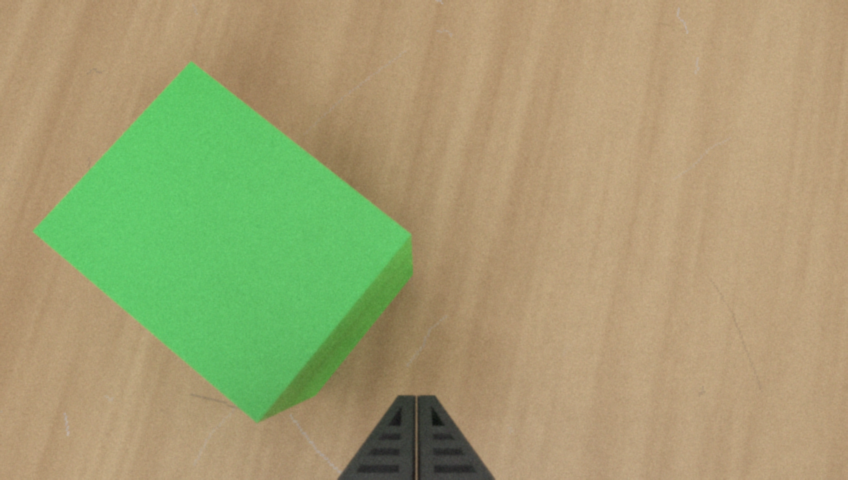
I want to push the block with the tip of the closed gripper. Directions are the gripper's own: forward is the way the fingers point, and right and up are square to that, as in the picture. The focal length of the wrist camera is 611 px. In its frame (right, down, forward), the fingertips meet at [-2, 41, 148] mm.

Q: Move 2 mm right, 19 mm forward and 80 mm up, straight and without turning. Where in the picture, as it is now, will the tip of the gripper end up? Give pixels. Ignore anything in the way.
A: [425, 60]

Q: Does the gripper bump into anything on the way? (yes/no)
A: yes

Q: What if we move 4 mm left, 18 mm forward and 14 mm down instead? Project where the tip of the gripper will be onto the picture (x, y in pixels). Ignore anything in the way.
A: [401, 411]

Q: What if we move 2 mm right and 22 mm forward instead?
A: [423, 358]

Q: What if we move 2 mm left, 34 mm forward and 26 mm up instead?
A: [408, 255]

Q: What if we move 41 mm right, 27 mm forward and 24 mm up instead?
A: [568, 271]
